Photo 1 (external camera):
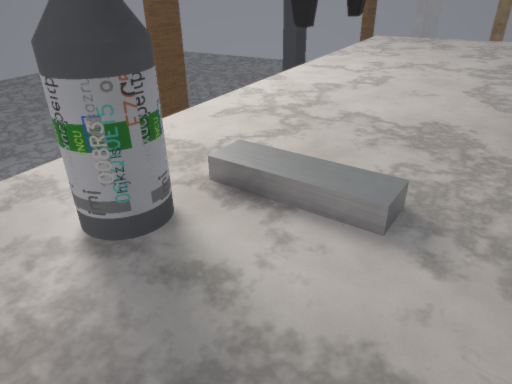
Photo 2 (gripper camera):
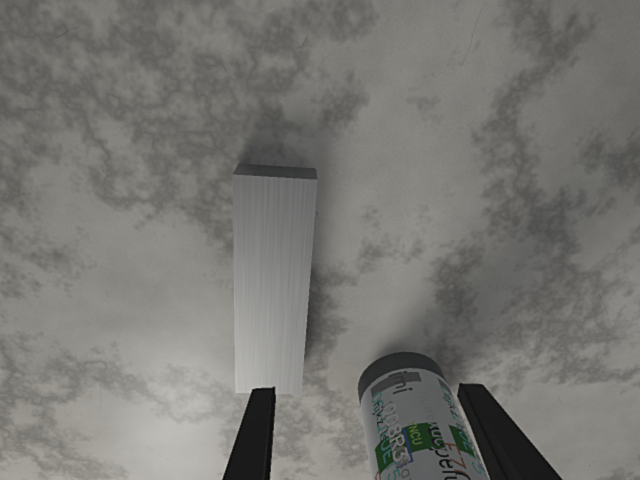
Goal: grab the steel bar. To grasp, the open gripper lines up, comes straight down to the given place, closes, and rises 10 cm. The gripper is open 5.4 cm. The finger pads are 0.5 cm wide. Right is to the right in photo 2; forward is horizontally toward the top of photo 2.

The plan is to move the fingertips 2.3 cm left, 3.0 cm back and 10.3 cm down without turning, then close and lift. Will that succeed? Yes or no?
No

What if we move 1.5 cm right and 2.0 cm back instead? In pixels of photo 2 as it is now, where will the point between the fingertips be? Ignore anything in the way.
(410, 437)

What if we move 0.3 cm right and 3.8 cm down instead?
(360, 315)

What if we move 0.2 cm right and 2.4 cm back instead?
(368, 448)
